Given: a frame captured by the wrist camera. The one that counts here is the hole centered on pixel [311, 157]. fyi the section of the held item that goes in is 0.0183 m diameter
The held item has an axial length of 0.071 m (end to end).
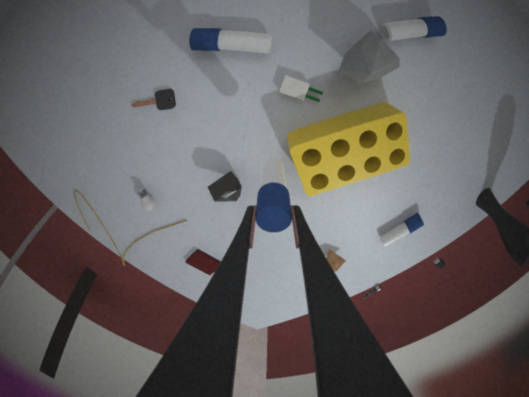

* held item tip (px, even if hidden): (272, 165)
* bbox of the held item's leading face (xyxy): [264, 158, 281, 173]
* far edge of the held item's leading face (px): (274, 173)
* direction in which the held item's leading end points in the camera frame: [0.02, -0.57, 0.82]
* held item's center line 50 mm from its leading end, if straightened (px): (273, 201)
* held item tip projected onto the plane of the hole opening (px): (272, 157)
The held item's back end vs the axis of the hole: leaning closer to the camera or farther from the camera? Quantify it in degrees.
closer, 2°
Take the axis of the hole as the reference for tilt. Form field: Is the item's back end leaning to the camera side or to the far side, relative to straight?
The back end leans 2° to the camera side.
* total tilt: 2°
